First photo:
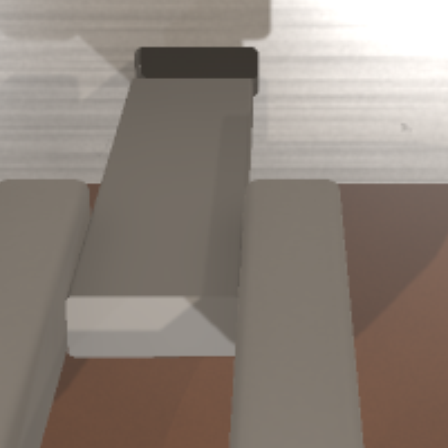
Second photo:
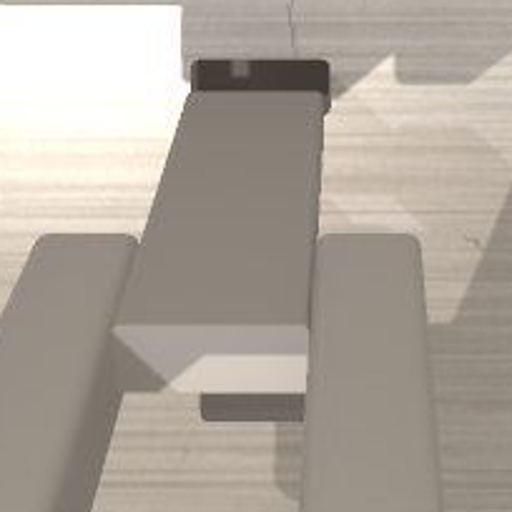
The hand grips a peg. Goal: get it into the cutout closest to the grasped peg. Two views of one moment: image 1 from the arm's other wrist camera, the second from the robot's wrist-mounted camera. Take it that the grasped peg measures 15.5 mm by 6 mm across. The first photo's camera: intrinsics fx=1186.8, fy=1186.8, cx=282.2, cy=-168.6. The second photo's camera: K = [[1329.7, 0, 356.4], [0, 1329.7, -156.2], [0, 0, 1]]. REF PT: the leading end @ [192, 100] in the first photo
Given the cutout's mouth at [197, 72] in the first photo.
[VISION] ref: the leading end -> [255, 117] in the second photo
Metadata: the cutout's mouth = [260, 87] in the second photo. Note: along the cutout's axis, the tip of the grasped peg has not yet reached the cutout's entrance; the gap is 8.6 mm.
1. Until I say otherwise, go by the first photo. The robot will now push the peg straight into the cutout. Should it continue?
Yes. It's lined up and straight, so push it straight in.
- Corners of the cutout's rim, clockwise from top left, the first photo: [134, 46], [258, 46], [259, 97], [135, 97]
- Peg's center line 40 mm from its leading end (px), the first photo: [161, 283]
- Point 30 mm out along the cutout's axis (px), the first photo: [177, 183]
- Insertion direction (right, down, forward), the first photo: [0.00, -0.21, 0.98]
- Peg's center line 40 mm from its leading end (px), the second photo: [219, 312]
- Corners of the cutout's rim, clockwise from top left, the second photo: [190, 59], [330, 59], [330, 116], [191, 116]
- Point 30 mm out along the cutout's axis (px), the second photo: [239, 207]
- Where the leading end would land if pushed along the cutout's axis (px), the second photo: [260, 87]
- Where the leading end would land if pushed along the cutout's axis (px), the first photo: [197, 72]
